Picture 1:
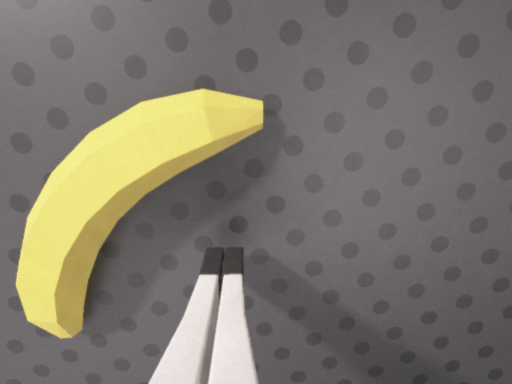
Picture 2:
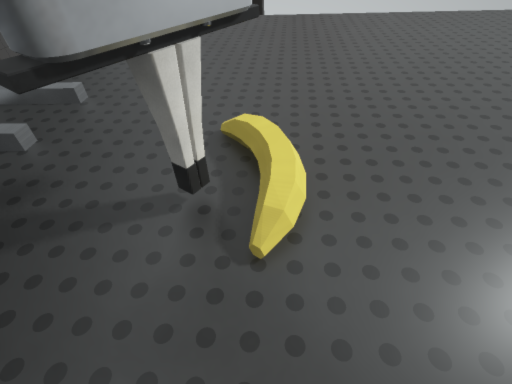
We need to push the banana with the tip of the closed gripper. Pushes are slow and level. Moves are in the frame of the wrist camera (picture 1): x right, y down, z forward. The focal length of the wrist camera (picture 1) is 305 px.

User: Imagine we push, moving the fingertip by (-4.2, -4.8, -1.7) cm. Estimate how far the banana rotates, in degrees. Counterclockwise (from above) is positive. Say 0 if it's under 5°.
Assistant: 30
